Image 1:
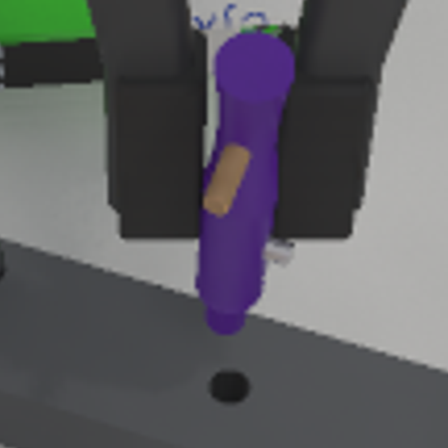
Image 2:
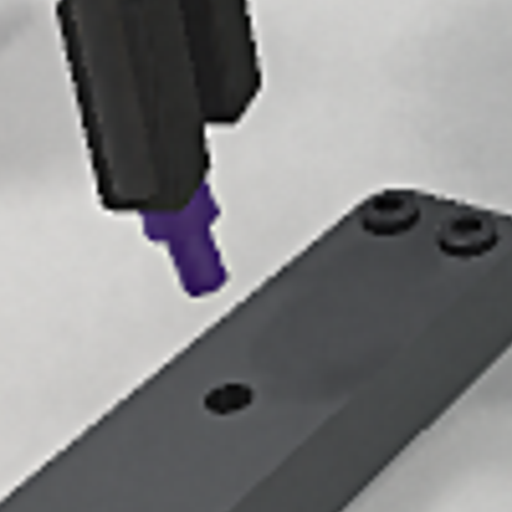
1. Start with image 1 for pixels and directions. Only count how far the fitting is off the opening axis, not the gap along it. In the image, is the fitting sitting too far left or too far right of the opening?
Left

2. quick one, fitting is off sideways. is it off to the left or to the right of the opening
to the left

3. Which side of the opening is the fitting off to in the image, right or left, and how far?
Left, 0.8 mm

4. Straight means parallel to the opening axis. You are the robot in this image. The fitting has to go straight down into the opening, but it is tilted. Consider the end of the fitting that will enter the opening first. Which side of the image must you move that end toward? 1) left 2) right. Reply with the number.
2

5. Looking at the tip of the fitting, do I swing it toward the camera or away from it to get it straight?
Toward
